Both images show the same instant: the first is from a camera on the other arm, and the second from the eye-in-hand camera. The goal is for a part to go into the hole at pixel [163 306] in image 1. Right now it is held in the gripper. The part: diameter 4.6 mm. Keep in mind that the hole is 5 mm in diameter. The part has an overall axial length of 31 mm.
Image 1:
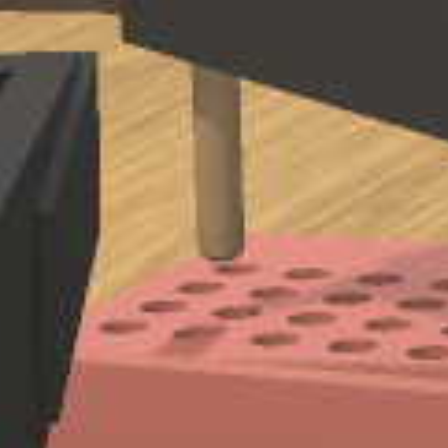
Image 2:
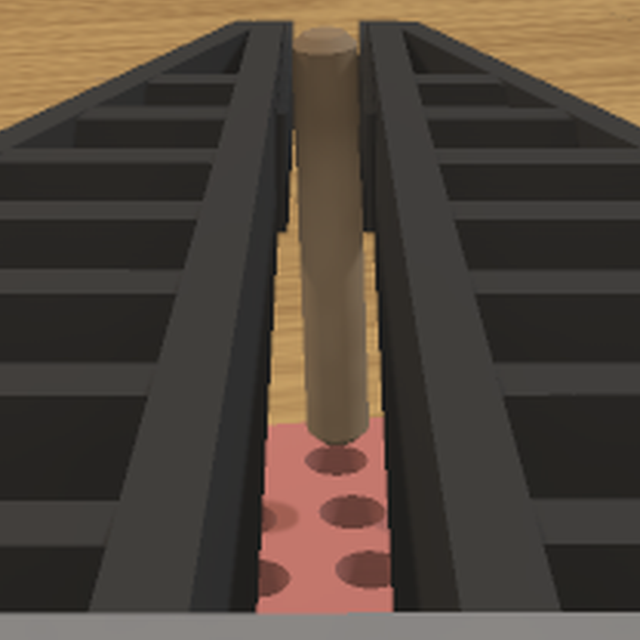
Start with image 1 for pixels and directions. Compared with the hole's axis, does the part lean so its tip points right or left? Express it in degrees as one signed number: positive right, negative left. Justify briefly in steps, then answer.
Tip at x=221, y=258
10 mm back along its center line: x=218, y=160
If it were straight, that would be at x=216, y=158
The difference has a component of 1.3 px right
At about 10.29 px/mm, that's 1.3 / 10.29 = 0.1 mm
Its top leans asin(0.1 / 10) = 1° that way, so its tip points left
=> -1
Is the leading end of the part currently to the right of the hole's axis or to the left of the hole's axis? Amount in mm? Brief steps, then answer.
Tip at x=221, y=258, hole at x=163, y=306
Gap along the axis ≈ 5.7 mm
Pushed straight in, it lands at x=223, y=314
Its miss has a component of 60.0 px right
Scale that way ≈ 10.14 px/mm
Offset = 60.0 / 10.14 = 5.9 mm
=> right, 5.9 mm
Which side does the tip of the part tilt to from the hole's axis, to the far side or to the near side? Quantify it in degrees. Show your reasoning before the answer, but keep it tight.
If it were straight, the part would be seen about 77° from end-on
It's seen about 73° from end-on
Its top leans 77 - 73 = 4° to the near side, so its tip points to the far side
=> far side, 4°
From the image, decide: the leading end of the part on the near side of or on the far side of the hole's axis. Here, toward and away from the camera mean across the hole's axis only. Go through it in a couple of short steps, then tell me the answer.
Image 1: tip at x=221, y=258, hole at x=163, y=306
Image 2: tip at x=338, y=435, hole at x=336, y=460
Let g be the gap along the axis, d the offset away from image 1's camera, and s the offset to the right in image 1
s ≈ 5.9 mm
In image 1 it looks 4.5 mm out along the axis: 0.97 g + 0.25 d = 4.5
In image 2 it looks 0.1 mm across the axis (right is positive): 0.8 d + 0.59 s = 0.1
Solving: g = 5.7 mm, d = -4.2 mm
=> near side
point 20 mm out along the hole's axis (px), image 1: x=153, y=110
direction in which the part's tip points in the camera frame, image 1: [0.02, 0.98, 0.21]
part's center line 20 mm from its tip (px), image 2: x=329, y=182
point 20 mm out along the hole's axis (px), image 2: x=337, y=219
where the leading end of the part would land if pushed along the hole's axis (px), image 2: x=338, y=506
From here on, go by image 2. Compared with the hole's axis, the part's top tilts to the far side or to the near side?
near side
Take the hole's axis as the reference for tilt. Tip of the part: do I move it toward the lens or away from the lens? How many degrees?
Toward the lens, 2°
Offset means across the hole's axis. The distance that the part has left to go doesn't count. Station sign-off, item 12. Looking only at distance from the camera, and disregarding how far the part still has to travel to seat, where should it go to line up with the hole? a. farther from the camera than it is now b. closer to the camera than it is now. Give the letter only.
a
